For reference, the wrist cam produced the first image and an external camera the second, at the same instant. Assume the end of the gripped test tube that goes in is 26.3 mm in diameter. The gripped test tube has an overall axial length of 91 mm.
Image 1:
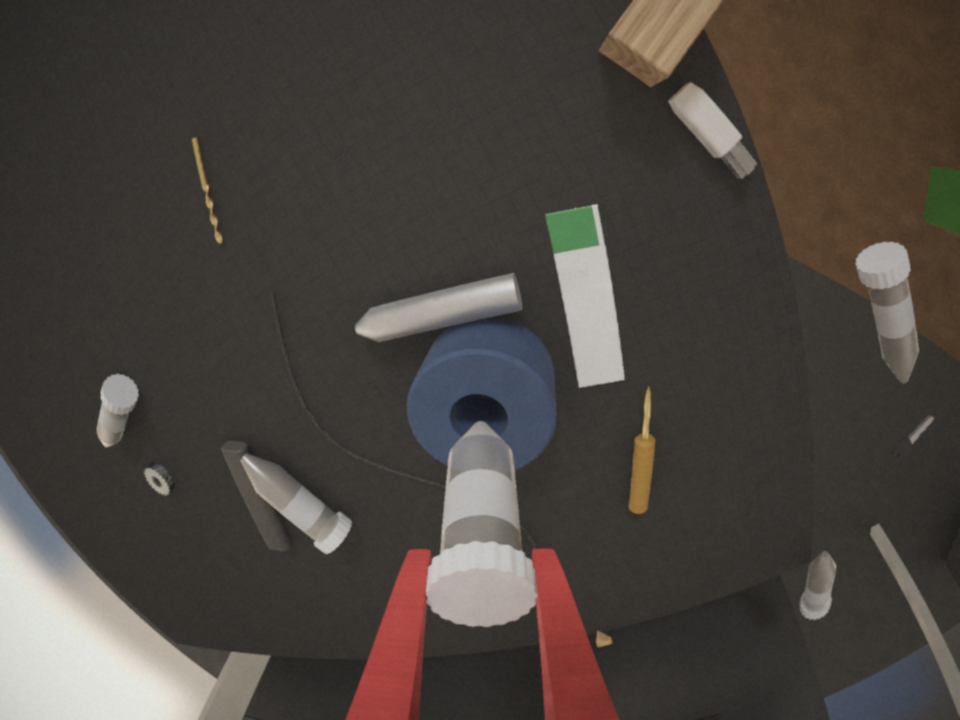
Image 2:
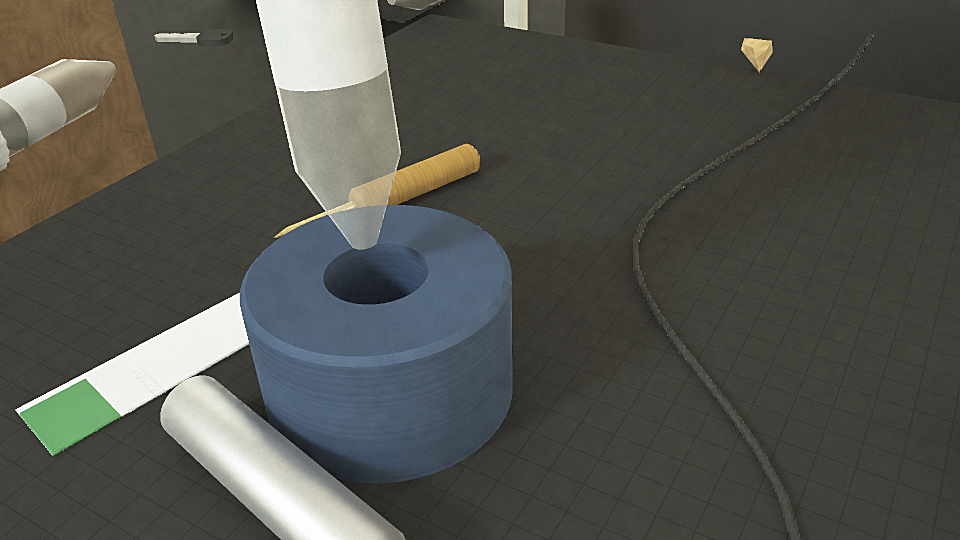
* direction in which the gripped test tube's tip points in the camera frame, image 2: [0.10, 0.86, 0.49]
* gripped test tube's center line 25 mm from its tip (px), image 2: (347,153)
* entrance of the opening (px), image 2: (376,272)
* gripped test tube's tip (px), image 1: (480,427)

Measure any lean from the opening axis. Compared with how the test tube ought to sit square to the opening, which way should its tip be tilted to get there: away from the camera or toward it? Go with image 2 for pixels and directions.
Away from the camera

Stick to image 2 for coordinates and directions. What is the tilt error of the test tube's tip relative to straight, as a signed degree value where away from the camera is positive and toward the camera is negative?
-6°
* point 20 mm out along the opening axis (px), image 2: (367,207)
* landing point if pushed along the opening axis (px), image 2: (368,270)

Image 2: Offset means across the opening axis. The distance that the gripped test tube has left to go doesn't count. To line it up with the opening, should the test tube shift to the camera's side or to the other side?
the camera's side
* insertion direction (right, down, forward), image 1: [0.12, -0.44, 0.89]
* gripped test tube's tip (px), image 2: (364,243)
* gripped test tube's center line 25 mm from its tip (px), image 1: (480,462)
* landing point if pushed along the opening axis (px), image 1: (483,417)
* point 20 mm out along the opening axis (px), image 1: (472,444)

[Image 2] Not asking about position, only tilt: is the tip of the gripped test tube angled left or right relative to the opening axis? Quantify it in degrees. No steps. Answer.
3 deg right

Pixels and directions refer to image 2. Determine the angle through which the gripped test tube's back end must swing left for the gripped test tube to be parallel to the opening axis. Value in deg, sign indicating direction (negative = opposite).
-3
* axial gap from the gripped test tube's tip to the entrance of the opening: 8.6 mm
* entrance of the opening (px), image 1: (478,419)

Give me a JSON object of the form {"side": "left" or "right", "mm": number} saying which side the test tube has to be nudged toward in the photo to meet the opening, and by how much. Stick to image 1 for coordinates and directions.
{"side": "left", "mm": 1.8}

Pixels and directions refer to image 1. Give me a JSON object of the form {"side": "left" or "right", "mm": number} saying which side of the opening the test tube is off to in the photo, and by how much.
{"side": "right", "mm": 1.8}
